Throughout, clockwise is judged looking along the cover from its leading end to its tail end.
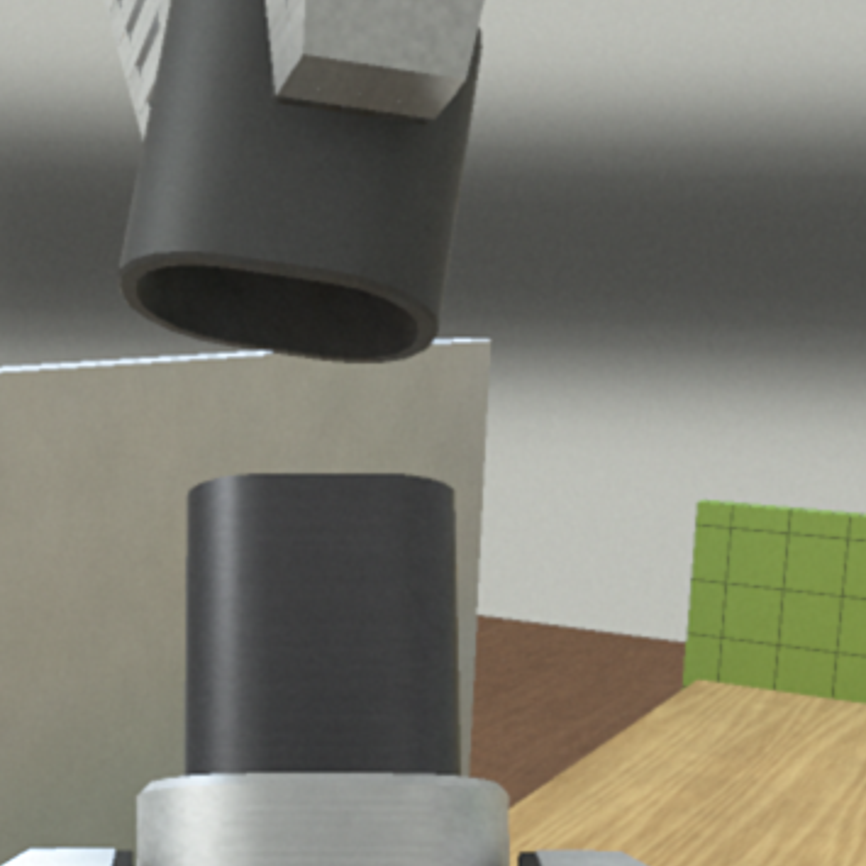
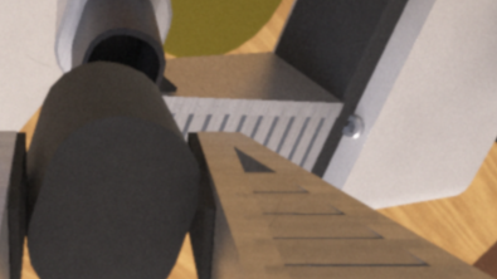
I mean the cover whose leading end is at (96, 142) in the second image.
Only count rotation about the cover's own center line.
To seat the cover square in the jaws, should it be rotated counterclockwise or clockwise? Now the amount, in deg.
clockwise, 17 deg

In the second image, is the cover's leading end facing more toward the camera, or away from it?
away

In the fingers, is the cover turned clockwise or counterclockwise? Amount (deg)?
counterclockwise, 17 deg

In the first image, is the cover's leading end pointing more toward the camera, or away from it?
toward
